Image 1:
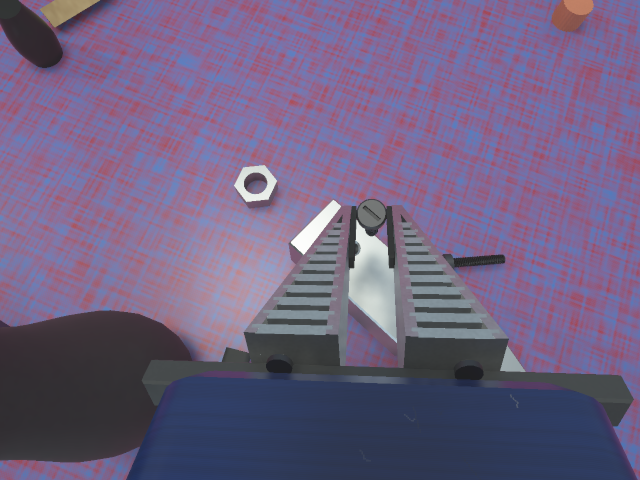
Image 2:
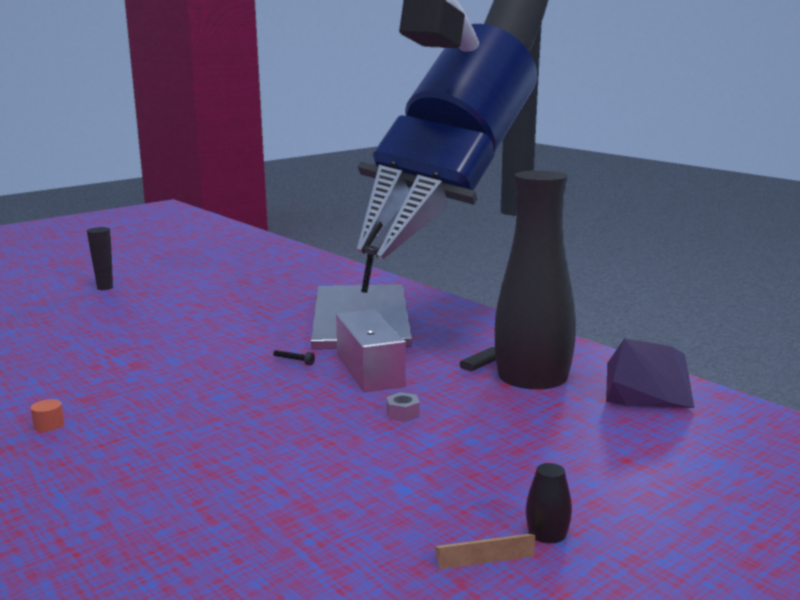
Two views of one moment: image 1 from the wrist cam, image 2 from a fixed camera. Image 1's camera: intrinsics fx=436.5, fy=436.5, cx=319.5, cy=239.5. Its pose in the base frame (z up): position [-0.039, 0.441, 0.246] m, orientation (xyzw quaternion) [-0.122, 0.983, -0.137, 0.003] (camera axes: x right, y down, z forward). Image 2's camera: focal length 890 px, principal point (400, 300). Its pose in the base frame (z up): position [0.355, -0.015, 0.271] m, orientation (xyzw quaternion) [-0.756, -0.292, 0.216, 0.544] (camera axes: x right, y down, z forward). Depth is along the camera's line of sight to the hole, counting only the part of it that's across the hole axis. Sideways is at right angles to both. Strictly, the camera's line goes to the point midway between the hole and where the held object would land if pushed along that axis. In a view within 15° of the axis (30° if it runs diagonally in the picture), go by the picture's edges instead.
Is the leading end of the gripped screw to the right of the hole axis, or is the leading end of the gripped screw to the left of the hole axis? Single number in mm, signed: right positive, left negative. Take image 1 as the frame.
4.3
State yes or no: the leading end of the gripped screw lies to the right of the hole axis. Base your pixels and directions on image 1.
Yes
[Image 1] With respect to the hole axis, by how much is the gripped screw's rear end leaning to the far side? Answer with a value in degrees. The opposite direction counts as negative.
-10
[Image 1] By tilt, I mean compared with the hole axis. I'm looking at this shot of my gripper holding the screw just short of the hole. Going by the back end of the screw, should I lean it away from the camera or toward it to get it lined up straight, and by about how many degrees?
Away from the camera, 10°
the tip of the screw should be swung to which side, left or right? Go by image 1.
left
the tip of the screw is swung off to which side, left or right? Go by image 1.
right
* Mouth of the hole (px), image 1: (352, 248)
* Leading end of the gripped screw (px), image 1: (371, 230)
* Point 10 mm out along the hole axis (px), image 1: (354, 242)
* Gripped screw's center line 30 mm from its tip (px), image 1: (371, 214)
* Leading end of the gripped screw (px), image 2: (364, 292)
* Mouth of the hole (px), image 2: (370, 332)
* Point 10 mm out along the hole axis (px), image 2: (370, 318)
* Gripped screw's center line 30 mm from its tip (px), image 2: (371, 249)
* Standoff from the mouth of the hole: 28.4 mm
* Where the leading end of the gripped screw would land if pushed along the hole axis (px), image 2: (365, 331)
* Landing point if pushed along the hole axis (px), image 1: (362, 248)
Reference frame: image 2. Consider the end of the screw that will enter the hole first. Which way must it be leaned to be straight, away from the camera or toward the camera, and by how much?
Away from the camera, 2°
